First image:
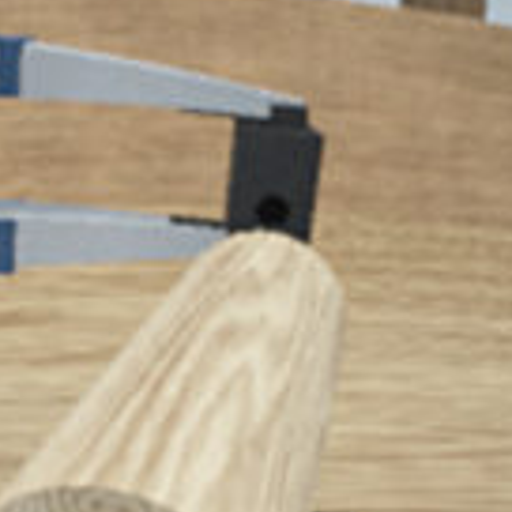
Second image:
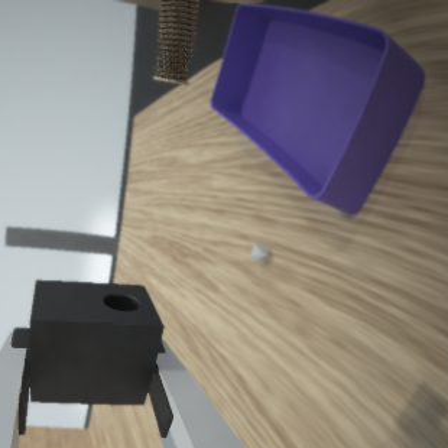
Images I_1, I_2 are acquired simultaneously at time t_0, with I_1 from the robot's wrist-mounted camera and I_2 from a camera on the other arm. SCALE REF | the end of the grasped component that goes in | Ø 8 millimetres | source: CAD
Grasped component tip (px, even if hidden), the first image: (276, 284)
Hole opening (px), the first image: (272, 211)
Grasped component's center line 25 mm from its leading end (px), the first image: (261, 316)
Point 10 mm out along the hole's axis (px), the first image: (276, 219)
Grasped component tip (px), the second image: (171, 81)
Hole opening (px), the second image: (121, 301)
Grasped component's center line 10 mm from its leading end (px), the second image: (176, 38)
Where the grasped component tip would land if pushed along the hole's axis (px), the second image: (143, 310)
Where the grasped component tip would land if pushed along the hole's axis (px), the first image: (255, 226)
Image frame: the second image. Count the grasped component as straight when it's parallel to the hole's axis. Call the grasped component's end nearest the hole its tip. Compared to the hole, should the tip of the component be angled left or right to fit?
Right.
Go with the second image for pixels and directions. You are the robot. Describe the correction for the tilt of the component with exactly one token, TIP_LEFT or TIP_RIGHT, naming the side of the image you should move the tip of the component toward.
TIP_RIGHT
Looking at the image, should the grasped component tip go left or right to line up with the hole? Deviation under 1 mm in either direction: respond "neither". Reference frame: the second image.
Left
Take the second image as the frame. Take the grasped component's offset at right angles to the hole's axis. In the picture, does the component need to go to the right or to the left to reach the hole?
It needs to go to the left.
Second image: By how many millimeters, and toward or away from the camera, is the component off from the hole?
2.8 mm toward the camera.
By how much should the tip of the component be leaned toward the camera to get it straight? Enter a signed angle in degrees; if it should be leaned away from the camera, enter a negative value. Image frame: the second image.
12°
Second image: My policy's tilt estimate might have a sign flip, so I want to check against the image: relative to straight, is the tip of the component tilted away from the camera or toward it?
The tip is tilted away from the camera.
